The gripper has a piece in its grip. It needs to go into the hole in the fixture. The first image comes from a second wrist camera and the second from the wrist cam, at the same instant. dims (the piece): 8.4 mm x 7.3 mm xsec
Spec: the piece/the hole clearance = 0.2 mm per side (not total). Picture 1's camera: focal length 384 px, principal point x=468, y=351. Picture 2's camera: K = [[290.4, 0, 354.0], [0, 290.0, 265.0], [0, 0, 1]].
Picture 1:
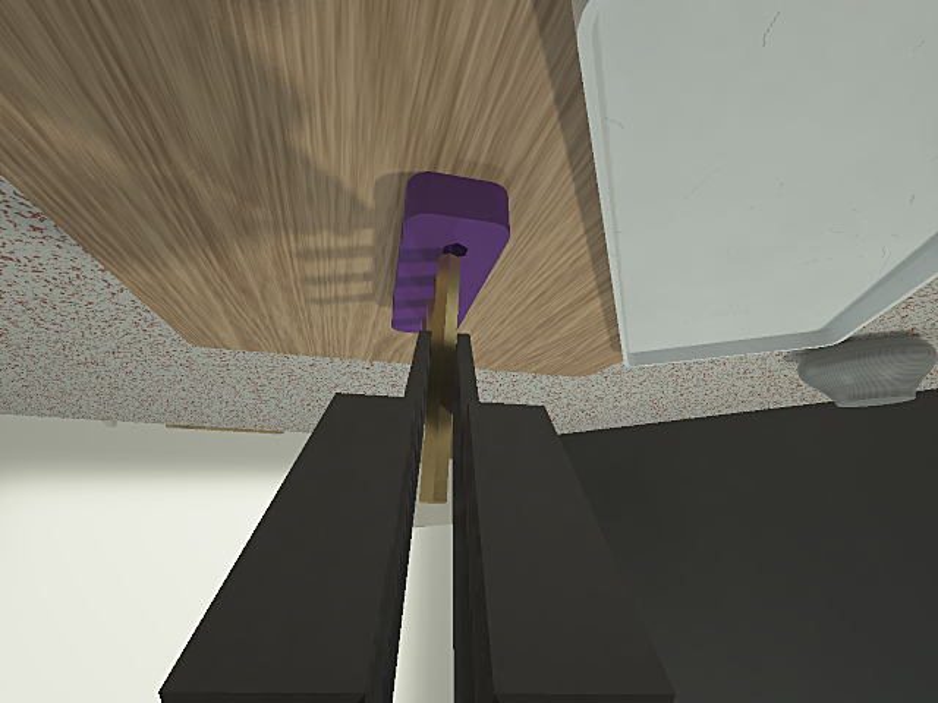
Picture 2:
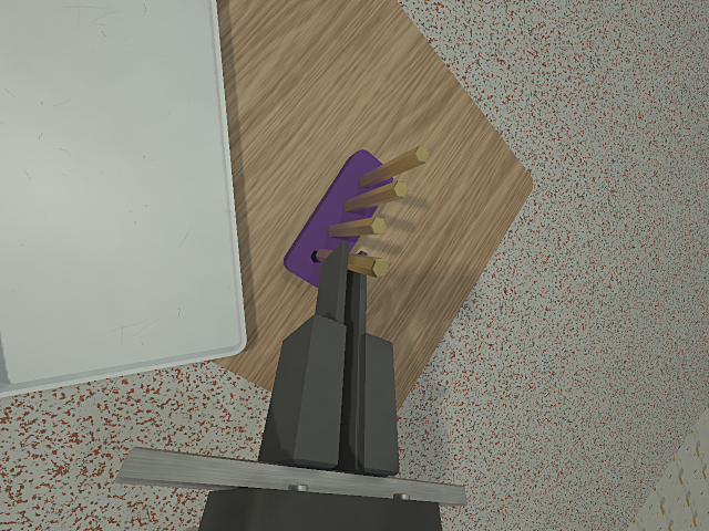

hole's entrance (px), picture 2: x=317, y=256
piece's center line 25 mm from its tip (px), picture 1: x=444, y=328
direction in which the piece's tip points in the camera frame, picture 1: [0.04, -0.94, 0.33]
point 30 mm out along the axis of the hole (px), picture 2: x=331, y=259
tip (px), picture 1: x=449, y=259
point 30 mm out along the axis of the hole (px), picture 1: x=454, y=336
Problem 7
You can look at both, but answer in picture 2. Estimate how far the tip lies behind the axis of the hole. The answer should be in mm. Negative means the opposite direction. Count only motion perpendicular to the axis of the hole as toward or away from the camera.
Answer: 2
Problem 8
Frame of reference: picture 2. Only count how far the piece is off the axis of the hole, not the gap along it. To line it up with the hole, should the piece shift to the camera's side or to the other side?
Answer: the camera's side
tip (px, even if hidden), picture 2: x=321, y=255
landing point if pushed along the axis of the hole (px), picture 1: x=449, y=254
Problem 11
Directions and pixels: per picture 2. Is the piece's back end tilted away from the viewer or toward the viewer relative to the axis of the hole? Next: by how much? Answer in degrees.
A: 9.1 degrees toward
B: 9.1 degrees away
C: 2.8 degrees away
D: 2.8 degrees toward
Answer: C
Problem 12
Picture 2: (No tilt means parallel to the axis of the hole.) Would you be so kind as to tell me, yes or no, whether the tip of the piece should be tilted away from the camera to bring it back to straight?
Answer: Yes
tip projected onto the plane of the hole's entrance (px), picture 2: x=321, y=254
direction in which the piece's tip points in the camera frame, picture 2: [-0.41, -0.10, 0.91]
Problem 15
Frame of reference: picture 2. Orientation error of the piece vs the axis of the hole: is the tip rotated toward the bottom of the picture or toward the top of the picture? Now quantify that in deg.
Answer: 1.2 degrees up
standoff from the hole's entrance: 2 mm
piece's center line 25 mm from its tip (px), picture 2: x=335, y=258
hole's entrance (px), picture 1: x=455, y=250
